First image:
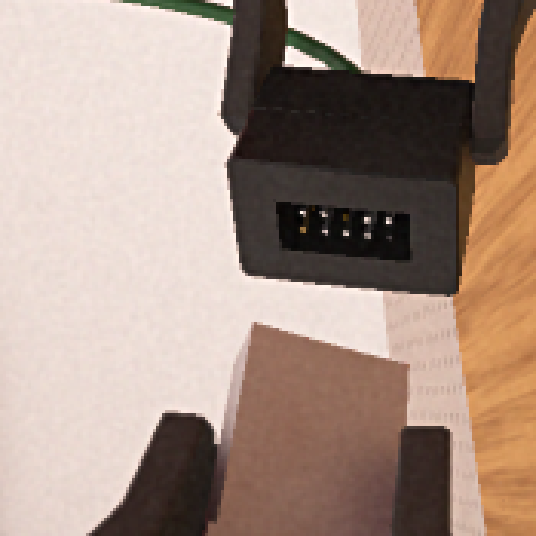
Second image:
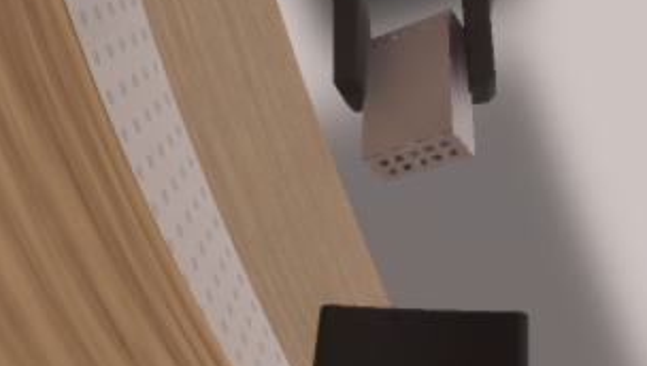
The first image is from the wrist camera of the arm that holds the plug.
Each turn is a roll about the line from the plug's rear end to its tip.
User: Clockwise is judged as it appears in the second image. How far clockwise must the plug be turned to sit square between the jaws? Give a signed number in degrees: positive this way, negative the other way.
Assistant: 22
